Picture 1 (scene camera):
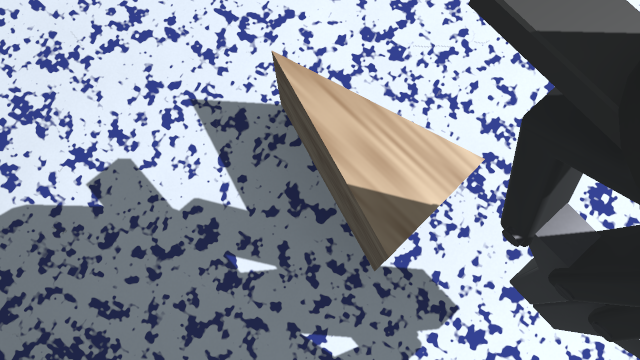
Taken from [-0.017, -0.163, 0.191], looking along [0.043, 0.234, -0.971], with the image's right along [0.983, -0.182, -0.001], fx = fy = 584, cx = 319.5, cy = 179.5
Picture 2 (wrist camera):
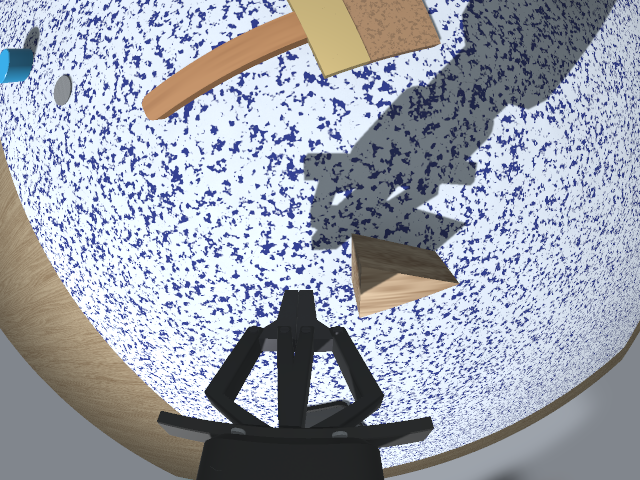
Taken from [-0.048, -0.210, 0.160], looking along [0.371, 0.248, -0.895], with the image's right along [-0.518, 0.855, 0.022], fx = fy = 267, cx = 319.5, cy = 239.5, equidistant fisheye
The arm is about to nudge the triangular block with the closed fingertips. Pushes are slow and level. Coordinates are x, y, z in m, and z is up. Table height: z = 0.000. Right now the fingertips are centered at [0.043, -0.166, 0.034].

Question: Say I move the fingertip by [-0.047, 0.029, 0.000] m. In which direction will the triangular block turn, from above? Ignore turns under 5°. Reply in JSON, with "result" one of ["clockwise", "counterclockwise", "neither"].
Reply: {"result": "clockwise"}

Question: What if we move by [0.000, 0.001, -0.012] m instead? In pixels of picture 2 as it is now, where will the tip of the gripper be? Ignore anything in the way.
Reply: [301, 285]

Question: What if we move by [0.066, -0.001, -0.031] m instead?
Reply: [261, 325]

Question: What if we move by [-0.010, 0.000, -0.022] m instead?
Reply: [307, 265]

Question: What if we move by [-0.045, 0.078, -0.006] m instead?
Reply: [436, 287]

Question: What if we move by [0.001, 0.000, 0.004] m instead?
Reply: [298, 301]

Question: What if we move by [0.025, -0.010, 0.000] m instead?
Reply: [267, 315]
